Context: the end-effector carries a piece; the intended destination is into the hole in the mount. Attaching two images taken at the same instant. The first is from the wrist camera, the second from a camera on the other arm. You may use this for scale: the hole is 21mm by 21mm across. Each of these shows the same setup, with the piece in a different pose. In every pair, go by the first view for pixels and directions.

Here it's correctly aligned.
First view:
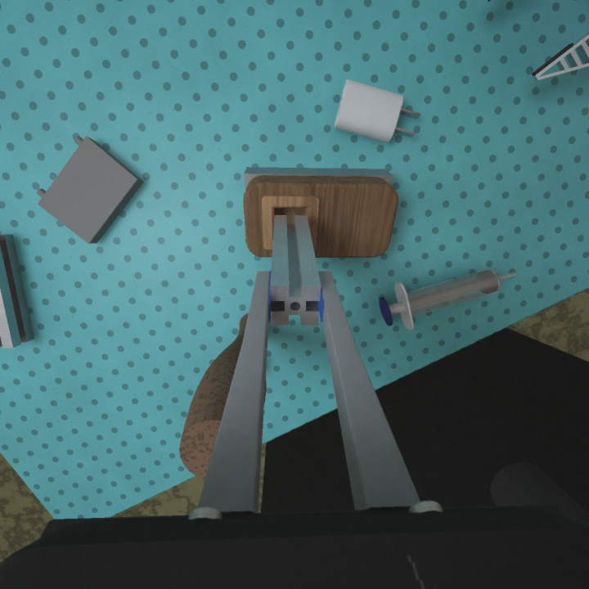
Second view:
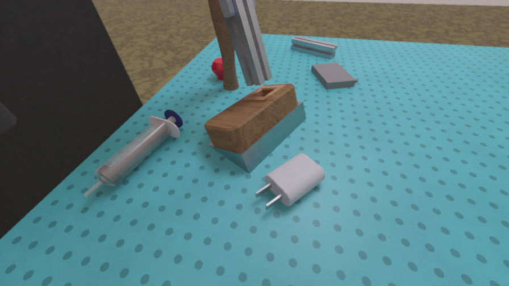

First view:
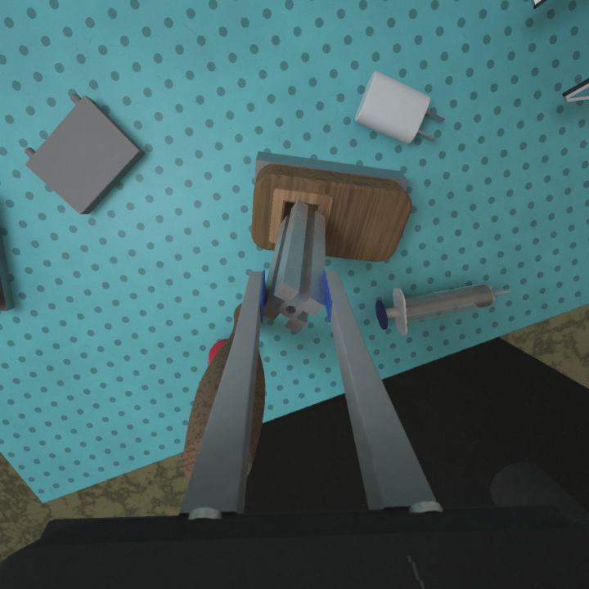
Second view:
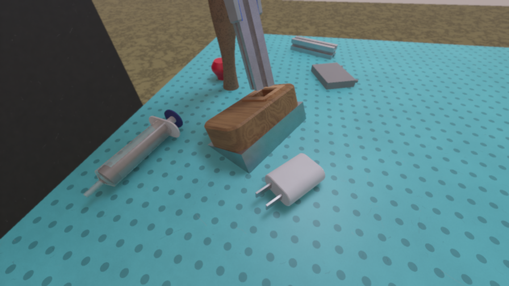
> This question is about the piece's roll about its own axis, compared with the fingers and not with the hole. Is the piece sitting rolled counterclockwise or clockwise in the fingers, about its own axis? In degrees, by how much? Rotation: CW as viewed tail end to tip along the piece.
clockwise, 32 deg

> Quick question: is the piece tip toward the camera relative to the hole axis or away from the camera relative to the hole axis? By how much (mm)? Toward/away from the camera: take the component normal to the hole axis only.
toward, 2 mm

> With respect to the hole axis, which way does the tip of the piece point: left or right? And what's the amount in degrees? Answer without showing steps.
right, 6 deg

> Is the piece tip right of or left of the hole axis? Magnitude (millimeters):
right, 2 mm

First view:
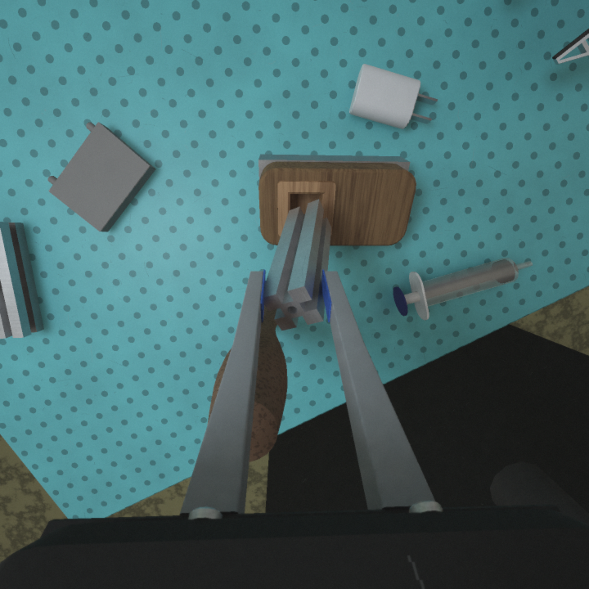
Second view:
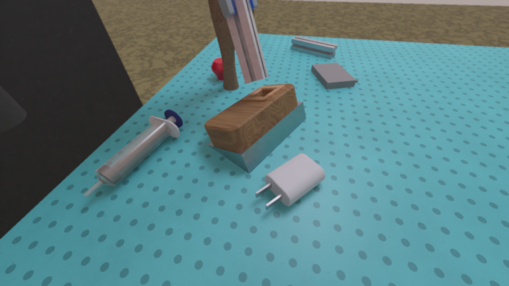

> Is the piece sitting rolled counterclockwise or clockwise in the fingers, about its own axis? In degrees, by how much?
counterclockwise, 27 deg

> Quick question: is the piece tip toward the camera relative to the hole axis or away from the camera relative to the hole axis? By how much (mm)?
away, 1 mm

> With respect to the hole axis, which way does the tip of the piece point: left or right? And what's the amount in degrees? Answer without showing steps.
right, 11 deg

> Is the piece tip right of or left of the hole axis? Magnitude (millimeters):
right, 2 mm

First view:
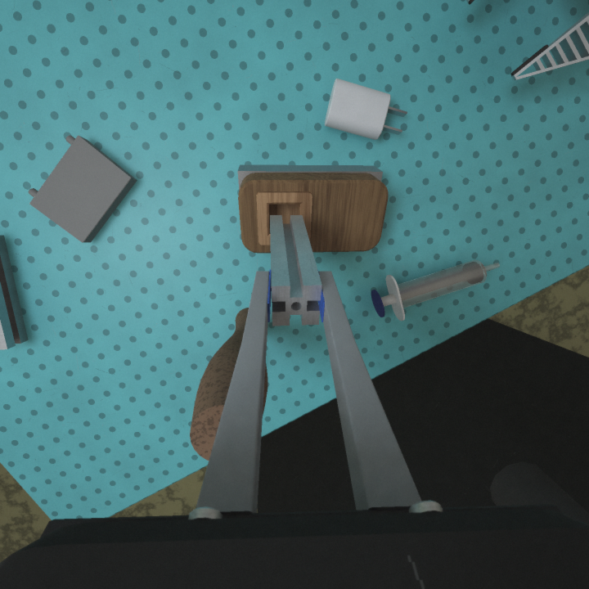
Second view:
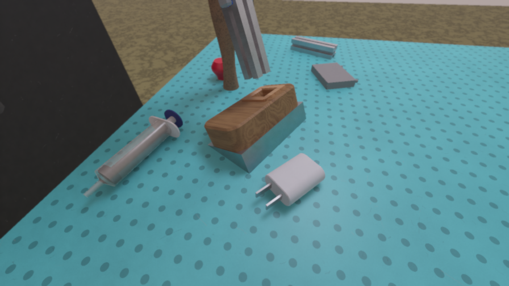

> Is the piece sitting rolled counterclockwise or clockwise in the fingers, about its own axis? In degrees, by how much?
0 deg

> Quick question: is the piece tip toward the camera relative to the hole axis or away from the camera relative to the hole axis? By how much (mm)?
0 mm

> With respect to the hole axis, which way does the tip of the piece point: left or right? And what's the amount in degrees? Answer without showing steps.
0 deg

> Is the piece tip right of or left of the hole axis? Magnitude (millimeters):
0 mm

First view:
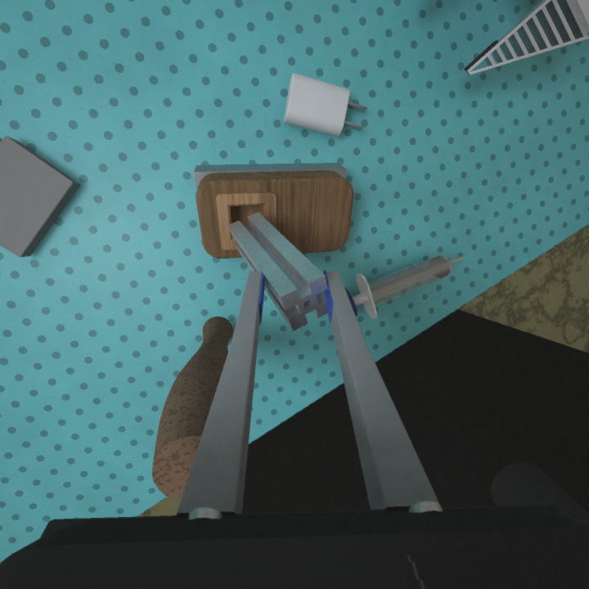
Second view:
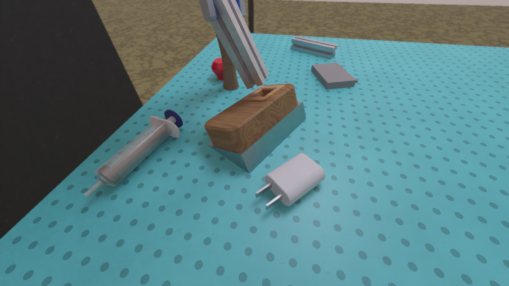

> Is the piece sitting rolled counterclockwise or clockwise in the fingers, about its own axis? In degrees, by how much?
counterclockwise, 17 deg

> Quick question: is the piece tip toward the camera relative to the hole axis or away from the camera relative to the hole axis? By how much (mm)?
away, 2 mm

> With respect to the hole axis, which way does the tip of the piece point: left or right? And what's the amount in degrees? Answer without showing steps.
left, 13 deg

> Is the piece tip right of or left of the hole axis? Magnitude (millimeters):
left, 1 mm

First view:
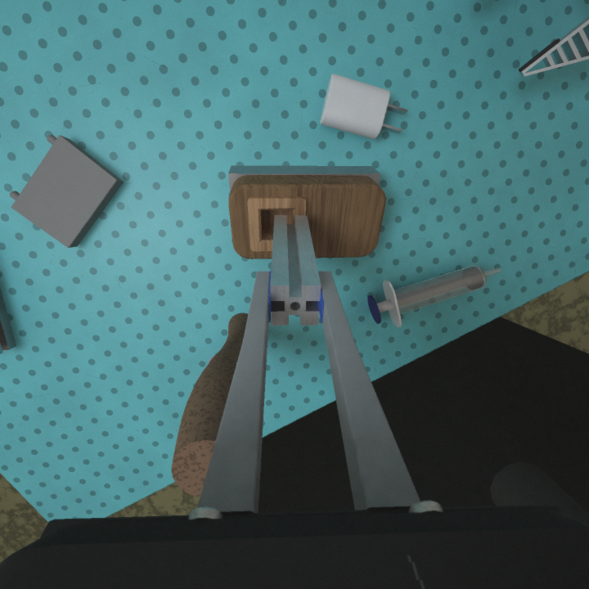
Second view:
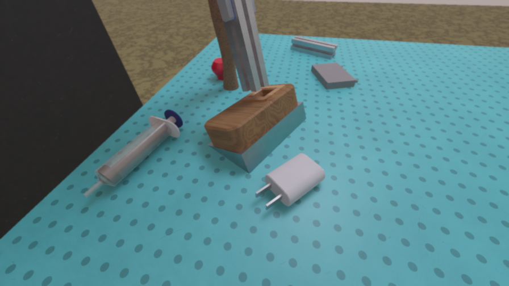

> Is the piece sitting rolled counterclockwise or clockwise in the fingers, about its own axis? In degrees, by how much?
0 deg

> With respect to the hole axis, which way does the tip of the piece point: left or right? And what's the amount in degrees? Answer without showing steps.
right, 2 deg

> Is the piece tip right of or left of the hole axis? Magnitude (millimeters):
right, 8 mm
